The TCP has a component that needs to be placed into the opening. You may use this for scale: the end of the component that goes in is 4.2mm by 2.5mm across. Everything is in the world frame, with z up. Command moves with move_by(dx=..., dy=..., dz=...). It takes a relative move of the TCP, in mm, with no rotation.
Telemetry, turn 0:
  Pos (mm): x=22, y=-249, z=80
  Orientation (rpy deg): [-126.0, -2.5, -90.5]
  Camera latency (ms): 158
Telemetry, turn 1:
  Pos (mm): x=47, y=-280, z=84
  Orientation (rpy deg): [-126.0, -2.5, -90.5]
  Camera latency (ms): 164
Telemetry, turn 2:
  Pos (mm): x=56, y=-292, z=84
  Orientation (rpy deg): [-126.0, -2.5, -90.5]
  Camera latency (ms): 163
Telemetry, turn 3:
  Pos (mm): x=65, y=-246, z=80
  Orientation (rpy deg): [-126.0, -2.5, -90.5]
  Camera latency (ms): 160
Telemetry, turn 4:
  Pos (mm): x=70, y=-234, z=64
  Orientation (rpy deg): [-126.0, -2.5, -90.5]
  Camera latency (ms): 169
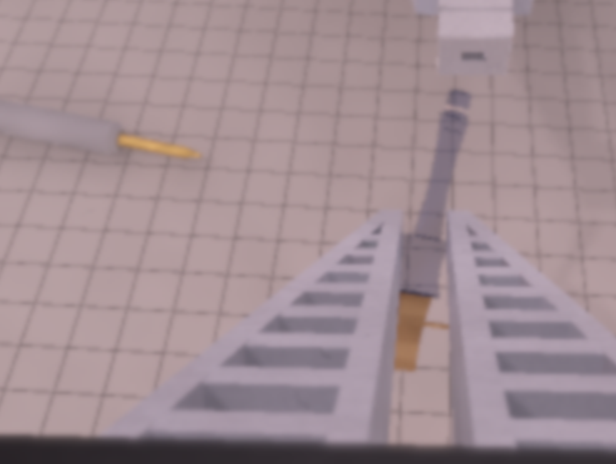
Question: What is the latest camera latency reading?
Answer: 169 ms
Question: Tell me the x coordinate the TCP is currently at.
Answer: 70 mm
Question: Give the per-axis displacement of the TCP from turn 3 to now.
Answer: x=5, y=12, z=-16
